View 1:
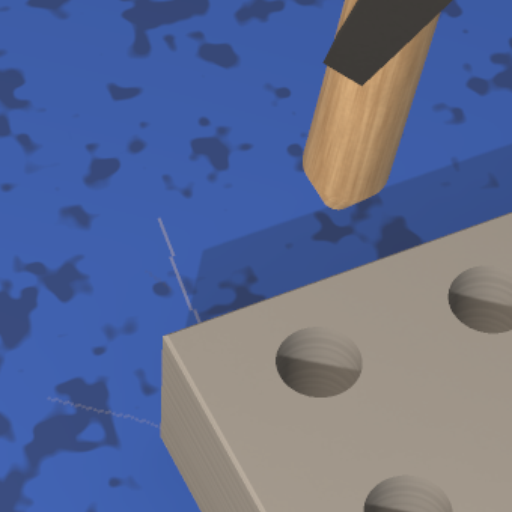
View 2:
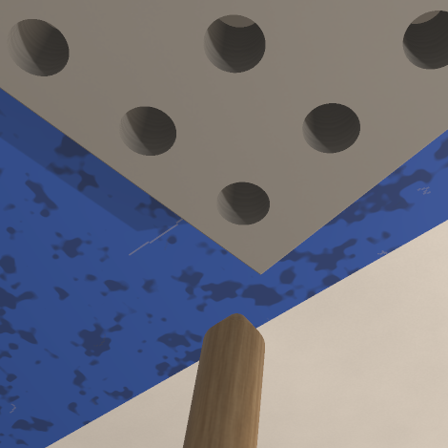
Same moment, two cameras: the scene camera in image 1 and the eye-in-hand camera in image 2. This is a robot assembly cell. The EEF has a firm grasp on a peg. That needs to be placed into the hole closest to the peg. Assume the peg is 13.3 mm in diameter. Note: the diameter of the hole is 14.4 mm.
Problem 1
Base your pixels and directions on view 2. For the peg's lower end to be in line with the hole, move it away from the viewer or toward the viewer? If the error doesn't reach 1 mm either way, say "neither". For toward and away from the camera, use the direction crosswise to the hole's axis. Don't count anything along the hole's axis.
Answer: neither
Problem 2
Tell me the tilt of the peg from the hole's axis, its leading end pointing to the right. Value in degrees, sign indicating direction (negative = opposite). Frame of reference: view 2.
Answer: 2.8
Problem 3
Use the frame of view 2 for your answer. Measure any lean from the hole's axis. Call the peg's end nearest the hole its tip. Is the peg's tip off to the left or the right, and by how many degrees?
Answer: The right, 2.8°
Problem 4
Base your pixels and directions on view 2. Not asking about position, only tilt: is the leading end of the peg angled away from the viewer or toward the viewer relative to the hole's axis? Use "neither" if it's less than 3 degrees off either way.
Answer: Away
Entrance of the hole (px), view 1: (319, 361)
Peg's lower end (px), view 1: (336, 198)
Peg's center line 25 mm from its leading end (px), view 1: (367, 91)
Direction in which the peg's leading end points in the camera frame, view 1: [-0.22, 0.58, 0.78]
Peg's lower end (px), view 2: (237, 321)
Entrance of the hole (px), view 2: (243, 204)
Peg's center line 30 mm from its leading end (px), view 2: (223, 423)
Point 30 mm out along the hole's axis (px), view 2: (238, 280)
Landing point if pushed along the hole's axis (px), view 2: (244, 203)
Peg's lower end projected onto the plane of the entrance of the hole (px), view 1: (319, 363)
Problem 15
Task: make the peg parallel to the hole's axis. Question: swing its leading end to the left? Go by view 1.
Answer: No
